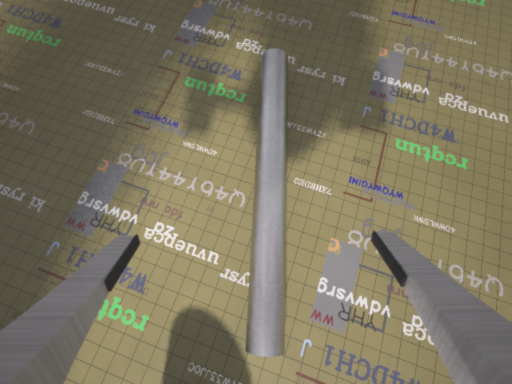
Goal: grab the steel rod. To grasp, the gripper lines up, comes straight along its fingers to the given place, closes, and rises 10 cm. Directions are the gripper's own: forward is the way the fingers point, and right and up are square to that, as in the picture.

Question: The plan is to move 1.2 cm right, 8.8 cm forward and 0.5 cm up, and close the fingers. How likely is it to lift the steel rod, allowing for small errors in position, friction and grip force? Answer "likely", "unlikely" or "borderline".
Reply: likely

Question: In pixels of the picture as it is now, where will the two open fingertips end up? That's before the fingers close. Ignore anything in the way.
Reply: (203, 156) and (340, 155)

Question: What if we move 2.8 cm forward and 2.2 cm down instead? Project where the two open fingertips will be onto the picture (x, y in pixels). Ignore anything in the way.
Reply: (167, 240) and (343, 237)

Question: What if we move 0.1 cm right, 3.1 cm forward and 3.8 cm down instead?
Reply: (176, 259) and (340, 256)

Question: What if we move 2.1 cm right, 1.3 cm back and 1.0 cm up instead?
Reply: (178, 237) and (448, 233)

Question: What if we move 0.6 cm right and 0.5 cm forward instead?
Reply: (157, 231) and (379, 227)

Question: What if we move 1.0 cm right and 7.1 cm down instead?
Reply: (185, 344) and (364, 342)

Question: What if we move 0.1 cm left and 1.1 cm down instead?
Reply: (142, 260) and (363, 256)

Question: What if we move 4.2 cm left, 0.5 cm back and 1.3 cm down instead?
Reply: (43, 271) and (272, 267)

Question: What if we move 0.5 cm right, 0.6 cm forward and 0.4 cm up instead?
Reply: (154, 223) and (377, 220)
